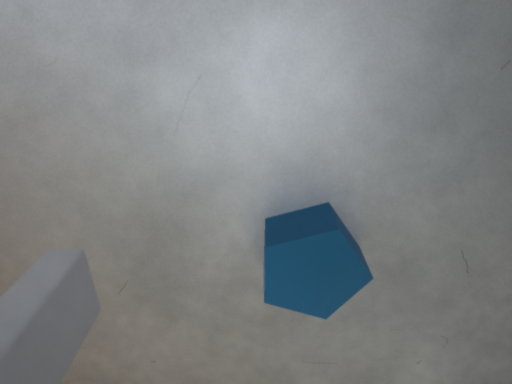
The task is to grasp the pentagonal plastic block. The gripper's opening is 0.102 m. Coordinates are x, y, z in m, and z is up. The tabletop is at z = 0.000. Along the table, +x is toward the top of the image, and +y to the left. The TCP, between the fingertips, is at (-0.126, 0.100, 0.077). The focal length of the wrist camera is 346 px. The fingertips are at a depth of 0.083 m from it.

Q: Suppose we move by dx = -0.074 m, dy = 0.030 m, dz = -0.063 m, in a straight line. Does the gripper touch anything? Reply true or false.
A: true
